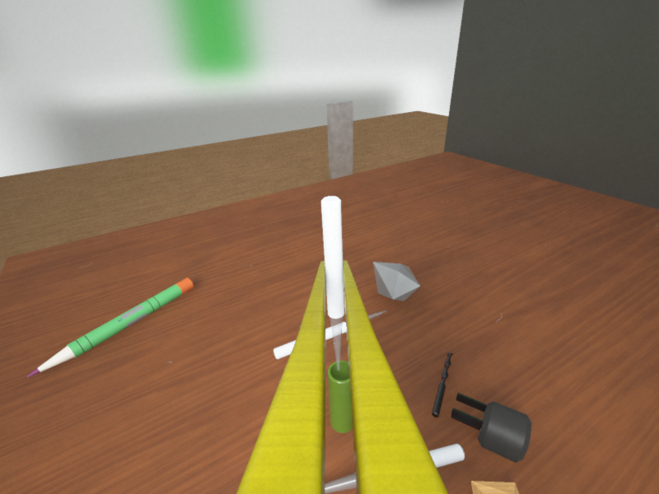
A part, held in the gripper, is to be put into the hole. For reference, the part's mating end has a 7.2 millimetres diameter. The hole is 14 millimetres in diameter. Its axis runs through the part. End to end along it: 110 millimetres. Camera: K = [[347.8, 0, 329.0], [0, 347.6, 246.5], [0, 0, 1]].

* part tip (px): [338, 369]
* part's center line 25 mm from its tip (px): [337, 338]
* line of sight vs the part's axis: 42°
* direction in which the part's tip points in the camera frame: [0.04, 0.88, 0.47]
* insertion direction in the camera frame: [0.03, 0.86, 0.51]
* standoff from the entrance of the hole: 0.2 cm
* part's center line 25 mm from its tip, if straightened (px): [337, 340]
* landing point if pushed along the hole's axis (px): [338, 371]

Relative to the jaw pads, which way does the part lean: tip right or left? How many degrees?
1° right

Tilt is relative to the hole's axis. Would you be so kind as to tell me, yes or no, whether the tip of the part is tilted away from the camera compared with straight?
No

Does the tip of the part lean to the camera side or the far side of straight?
It leans to the camera side, by 2°.

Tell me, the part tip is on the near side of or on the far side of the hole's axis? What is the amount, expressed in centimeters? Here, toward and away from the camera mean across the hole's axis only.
0.1 cm to the near side
